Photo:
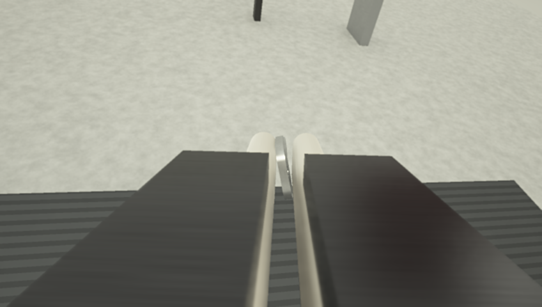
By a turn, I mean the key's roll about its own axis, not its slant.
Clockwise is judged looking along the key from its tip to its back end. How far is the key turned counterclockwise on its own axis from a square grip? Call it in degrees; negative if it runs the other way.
-12
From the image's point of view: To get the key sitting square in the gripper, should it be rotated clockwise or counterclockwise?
clockwise
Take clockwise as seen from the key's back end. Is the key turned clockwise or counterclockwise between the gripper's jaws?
counterclockwise
